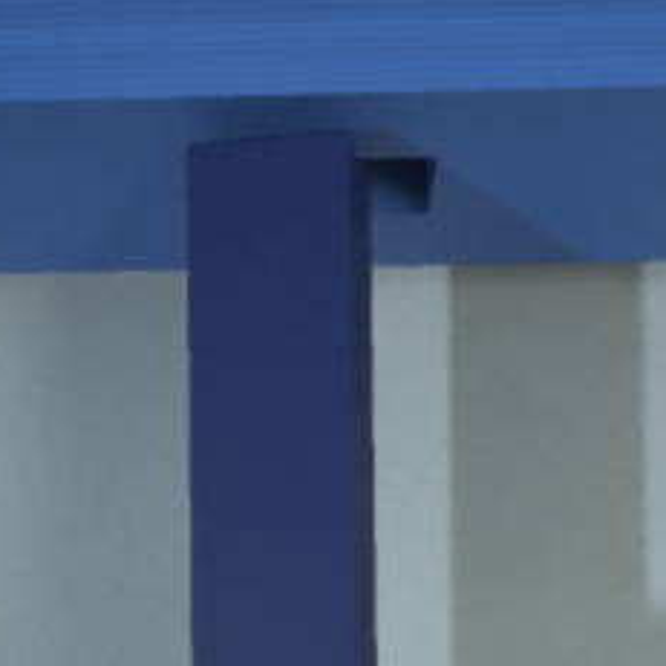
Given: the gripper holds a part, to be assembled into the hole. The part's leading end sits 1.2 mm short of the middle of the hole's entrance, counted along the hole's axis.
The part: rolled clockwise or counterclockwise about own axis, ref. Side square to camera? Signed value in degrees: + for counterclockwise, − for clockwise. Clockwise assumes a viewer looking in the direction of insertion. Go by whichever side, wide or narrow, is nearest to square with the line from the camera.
+10.6

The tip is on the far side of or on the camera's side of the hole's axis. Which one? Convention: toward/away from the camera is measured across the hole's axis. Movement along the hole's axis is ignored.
camera's side

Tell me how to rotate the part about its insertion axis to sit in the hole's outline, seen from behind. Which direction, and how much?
Clockwise, 8.5 degrees

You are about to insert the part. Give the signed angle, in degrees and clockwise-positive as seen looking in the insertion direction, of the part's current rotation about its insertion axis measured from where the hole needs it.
-8.5°

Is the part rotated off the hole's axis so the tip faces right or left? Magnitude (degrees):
0.3 deg left
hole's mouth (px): x=357, y=188
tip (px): x=282, y=165
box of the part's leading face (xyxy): [186, 127, 370, 199]
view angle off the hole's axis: 68.8 deg
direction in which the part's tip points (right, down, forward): [-0.01, -1.00, 0.04]
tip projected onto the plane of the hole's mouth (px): x=282, y=144
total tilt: 0.9 deg
